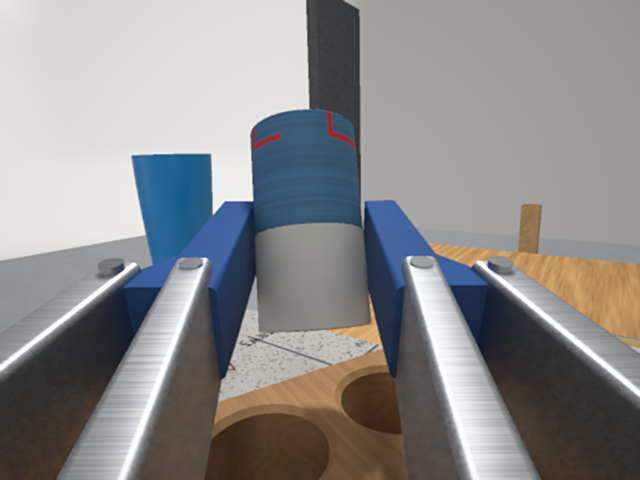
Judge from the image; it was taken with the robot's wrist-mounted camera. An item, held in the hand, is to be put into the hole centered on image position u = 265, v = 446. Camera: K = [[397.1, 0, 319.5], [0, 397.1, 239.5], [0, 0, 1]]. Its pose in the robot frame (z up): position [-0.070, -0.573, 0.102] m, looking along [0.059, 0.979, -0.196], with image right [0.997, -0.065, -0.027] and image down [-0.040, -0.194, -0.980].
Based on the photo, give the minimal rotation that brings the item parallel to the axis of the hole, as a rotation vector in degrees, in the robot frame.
[22, 1, 0]
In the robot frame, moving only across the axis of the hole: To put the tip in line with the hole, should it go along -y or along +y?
-y
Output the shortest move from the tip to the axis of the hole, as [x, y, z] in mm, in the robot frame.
[-15.4, -11.5, 0.0]
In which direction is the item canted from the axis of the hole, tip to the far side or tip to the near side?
near side
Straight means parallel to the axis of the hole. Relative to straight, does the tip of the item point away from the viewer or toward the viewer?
toward
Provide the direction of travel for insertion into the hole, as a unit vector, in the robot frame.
[0.00, 0.00, -1.00]
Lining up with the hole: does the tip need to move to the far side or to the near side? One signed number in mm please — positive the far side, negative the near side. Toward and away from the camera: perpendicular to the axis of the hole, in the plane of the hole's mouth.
-11.0
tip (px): (315,328)
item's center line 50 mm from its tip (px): (304,166)
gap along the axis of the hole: 29.1 mm
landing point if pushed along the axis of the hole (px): (318,416)
